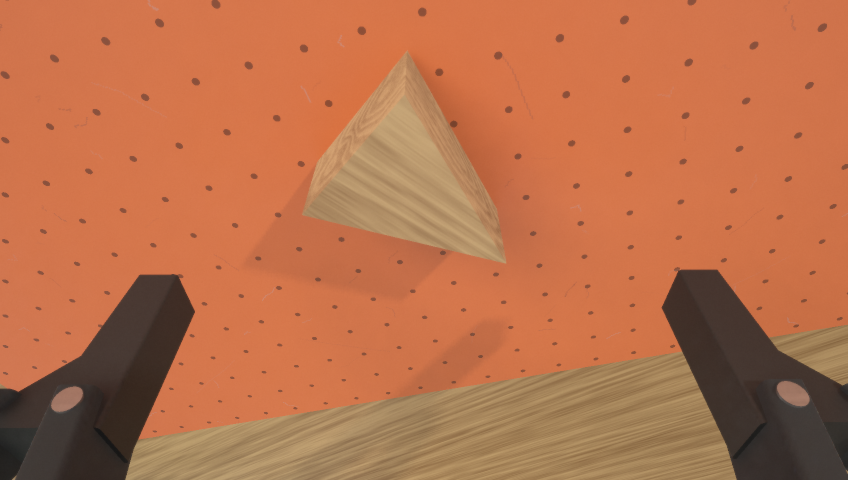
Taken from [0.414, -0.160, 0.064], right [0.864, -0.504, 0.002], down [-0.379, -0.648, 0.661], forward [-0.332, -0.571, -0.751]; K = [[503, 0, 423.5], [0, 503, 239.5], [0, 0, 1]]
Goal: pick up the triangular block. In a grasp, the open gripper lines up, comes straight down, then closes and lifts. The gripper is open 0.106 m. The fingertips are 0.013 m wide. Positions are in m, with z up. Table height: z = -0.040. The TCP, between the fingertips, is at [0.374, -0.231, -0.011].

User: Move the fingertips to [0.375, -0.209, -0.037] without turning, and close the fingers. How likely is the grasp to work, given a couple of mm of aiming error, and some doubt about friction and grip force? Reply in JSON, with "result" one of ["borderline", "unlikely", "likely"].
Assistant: {"result": "borderline"}
